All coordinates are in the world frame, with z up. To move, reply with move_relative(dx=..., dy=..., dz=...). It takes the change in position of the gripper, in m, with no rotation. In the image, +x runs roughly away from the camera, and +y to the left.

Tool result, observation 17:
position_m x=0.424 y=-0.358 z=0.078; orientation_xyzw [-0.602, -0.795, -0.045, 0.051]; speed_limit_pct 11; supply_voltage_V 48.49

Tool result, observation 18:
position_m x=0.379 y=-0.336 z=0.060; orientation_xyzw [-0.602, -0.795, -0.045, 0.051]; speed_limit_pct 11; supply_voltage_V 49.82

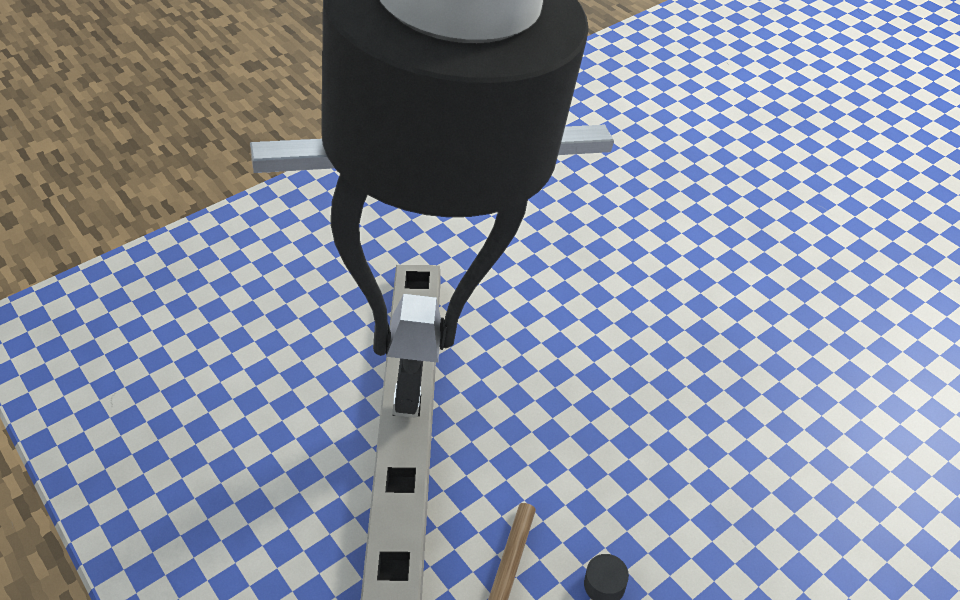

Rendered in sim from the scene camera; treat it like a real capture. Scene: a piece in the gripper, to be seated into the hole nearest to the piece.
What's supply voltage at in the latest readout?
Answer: 49.82 V

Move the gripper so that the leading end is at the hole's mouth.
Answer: move_relative(dx=0.004, dy=0.000, dz=-0.002)
